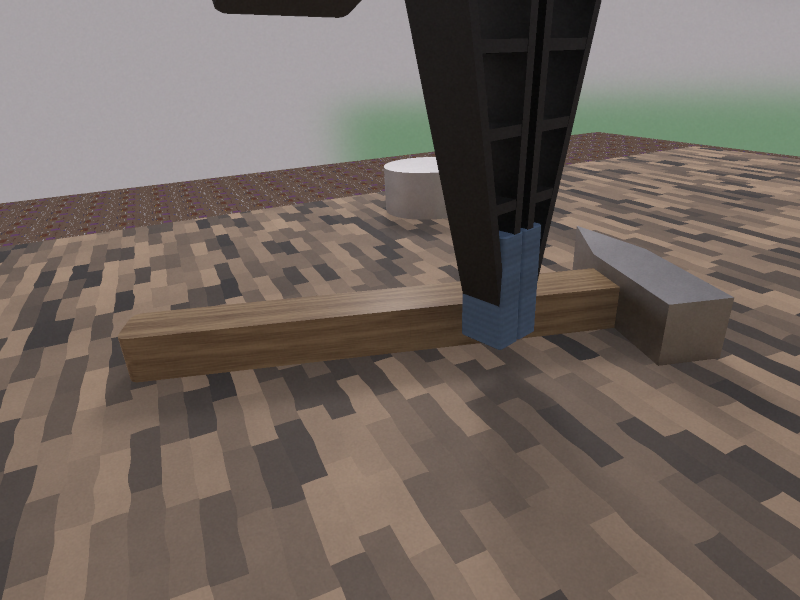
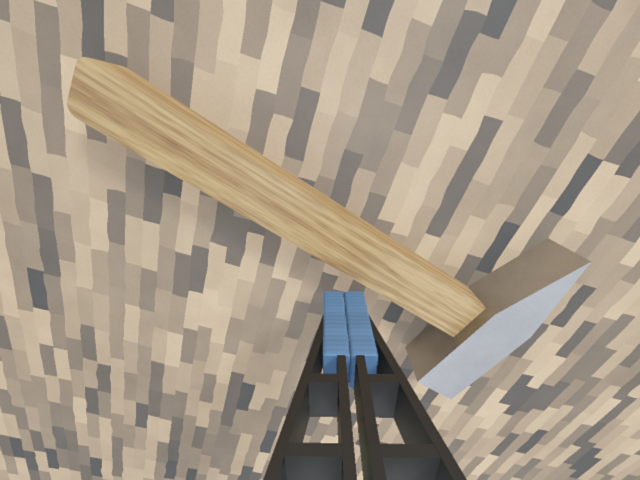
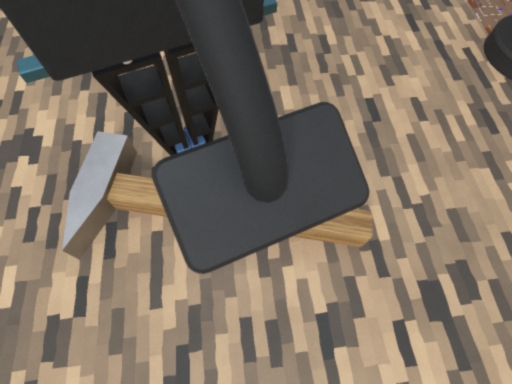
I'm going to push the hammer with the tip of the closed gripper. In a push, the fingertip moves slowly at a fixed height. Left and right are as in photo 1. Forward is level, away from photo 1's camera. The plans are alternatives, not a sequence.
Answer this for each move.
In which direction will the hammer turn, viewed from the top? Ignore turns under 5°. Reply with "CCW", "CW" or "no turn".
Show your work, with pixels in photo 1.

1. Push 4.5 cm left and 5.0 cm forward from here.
Center of mass: (606, 294)
Path: (497, 332) to (381, 285)
Looking along the push, its line passes 6.3 cm left of the center of mass.
Pushing on the left turns it clockwise.
Answer: CW

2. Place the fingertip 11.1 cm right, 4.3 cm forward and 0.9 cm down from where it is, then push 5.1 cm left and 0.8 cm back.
Center of mass: (606, 294)
Path: (729, 294) to (622, 306)
Looking along the push, its line passes 0.1 cm left of the center of mass.
That leaves almost no lever to turn it.
Answer: no turn
